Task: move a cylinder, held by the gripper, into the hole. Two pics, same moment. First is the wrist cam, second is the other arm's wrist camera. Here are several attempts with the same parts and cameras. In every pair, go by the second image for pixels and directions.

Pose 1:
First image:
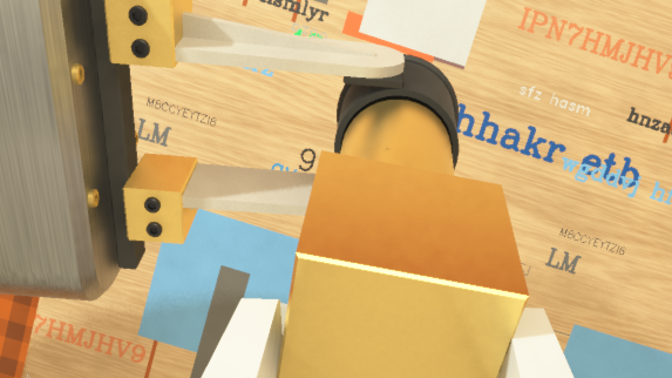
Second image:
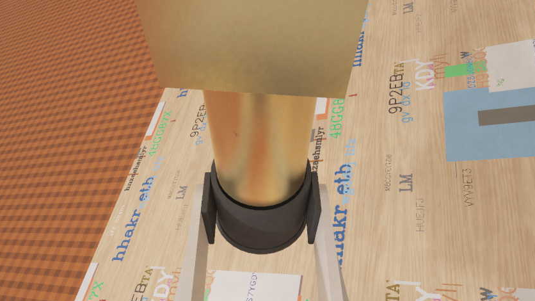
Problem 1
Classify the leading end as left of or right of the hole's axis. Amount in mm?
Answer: 0 mm
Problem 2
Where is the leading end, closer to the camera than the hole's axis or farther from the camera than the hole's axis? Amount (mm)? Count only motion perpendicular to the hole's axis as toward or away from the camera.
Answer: 0 mm
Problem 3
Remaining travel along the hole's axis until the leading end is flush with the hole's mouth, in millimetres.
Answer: 0 mm

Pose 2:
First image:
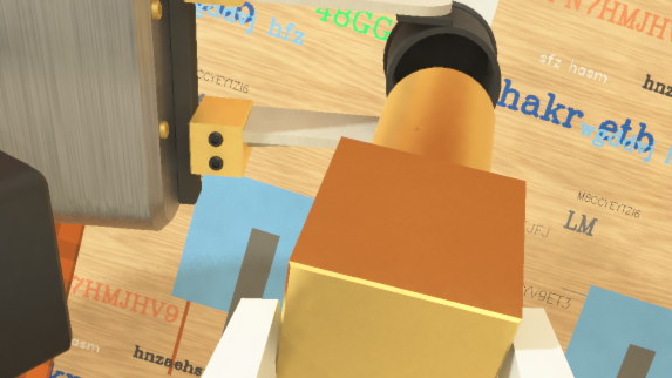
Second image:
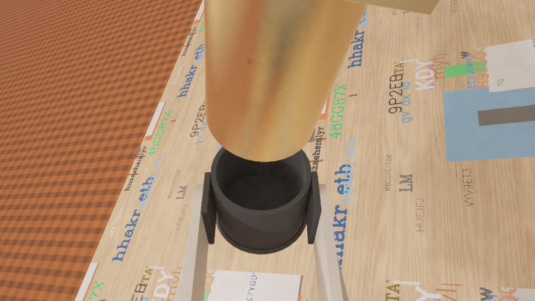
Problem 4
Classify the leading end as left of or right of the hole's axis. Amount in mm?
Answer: 0 mm
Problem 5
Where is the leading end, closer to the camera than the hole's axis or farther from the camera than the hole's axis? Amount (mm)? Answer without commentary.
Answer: closer, 2 mm
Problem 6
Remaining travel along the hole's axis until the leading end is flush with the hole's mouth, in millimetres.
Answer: 30 mm

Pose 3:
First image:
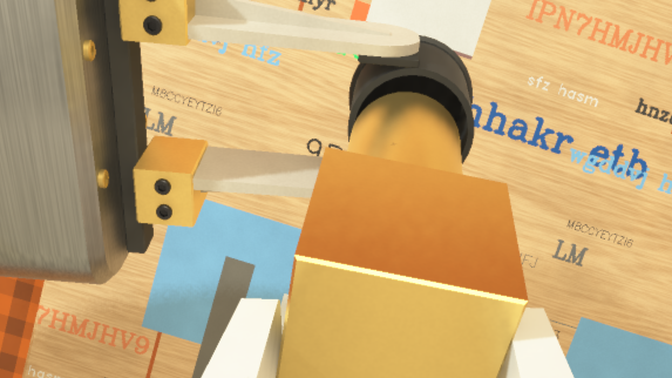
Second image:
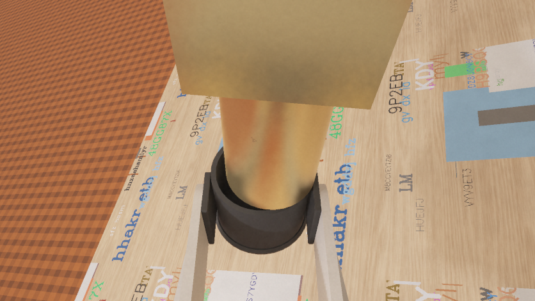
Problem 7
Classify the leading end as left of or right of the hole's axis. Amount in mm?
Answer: right, 3 mm
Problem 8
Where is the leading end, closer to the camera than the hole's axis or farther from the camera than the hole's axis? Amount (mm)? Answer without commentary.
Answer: closer, 1 mm
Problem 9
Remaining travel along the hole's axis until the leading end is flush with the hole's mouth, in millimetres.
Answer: 1 mm

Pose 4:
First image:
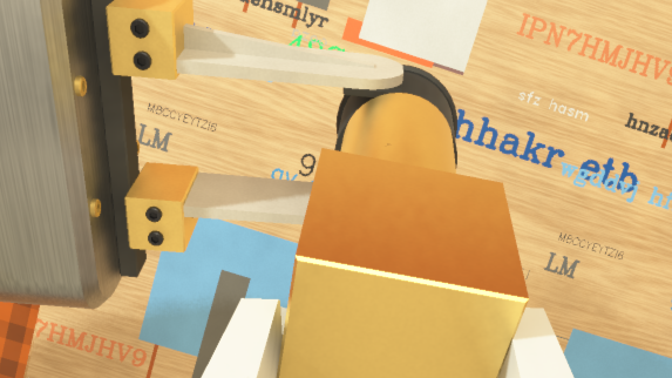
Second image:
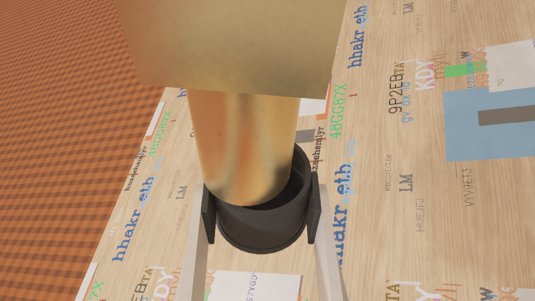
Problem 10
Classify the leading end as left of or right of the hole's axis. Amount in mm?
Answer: left, 5 mm
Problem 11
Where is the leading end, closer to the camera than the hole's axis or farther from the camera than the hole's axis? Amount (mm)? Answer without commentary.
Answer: 0 mm
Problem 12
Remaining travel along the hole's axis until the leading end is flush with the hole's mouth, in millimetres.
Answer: 0 mm
